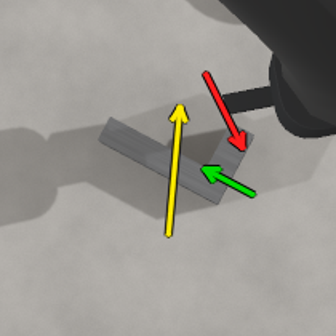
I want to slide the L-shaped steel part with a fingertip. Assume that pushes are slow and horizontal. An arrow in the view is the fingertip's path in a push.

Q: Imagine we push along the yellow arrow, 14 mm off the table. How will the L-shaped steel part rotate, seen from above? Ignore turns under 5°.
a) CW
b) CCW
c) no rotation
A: a
